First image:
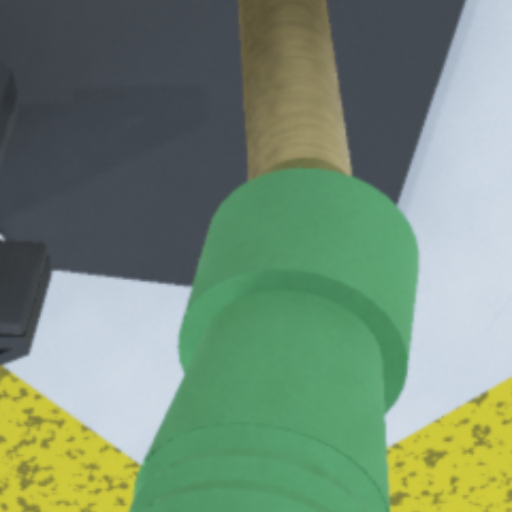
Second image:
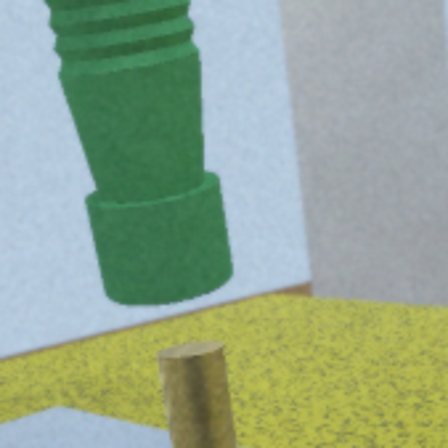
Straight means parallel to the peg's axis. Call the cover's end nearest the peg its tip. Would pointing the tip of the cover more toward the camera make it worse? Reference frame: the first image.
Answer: No
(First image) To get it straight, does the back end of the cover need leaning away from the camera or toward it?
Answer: Away from the camera
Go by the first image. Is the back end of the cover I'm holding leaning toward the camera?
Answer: Yes.
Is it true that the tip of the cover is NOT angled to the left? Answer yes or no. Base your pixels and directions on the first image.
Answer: yes
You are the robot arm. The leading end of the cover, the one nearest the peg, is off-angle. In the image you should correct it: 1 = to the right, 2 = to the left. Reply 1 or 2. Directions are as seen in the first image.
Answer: 2
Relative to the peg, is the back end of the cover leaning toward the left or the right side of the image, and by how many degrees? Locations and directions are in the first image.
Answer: Toward the left side, 11 degrees
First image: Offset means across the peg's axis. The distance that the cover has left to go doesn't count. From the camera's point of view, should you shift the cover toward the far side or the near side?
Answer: The far side
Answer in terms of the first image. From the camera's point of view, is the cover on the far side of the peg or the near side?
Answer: The near side
